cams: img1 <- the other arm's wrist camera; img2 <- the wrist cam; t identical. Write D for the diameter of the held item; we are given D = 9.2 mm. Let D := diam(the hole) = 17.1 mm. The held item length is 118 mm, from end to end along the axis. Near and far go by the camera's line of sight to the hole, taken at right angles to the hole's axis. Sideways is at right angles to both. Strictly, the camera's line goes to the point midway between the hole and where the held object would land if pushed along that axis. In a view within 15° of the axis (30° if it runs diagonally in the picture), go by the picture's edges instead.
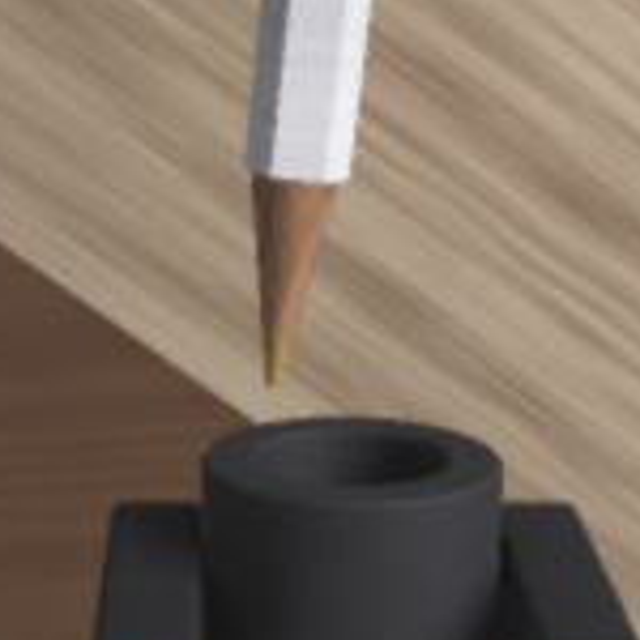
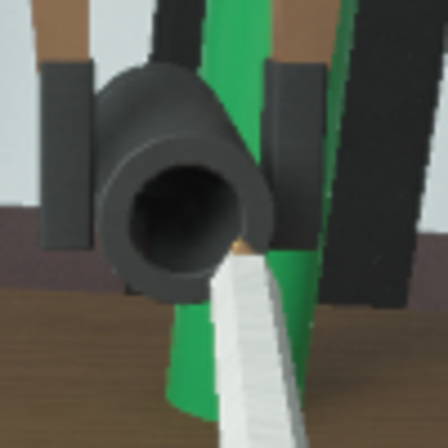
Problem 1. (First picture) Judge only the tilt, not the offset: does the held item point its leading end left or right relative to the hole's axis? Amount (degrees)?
6° left
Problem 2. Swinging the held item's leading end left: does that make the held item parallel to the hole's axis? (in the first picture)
no
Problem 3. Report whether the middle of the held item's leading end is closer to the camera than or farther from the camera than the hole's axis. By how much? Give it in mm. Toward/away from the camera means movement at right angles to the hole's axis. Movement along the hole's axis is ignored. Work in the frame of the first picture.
1.0 mm farther
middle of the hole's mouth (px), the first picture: [351, 455]
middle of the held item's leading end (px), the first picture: [271, 388]
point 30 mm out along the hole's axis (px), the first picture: [360, 116]
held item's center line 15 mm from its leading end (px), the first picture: [290, 223]
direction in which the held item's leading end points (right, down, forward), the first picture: [-0.10, 0.95, 0.30]
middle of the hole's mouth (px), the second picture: [187, 221]
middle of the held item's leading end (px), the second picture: [239, 242]
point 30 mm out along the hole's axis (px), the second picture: [211, 284]
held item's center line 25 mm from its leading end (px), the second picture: [246, 295]
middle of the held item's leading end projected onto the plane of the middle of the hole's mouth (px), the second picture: [234, 230]
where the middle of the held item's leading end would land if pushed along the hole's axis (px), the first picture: [270, 450]
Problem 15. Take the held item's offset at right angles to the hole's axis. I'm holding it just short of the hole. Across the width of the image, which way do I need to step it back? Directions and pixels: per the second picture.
To the left.
